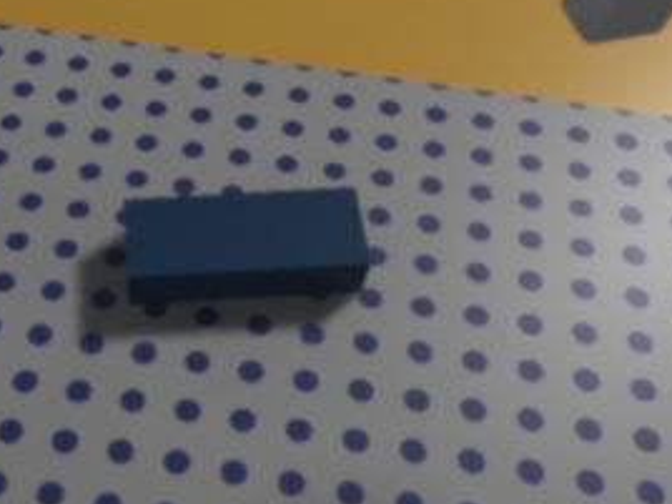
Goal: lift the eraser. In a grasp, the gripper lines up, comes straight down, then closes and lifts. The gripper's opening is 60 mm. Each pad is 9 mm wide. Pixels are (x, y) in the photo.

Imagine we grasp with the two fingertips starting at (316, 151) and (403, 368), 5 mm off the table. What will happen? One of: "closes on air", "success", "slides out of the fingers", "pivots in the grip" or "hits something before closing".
success
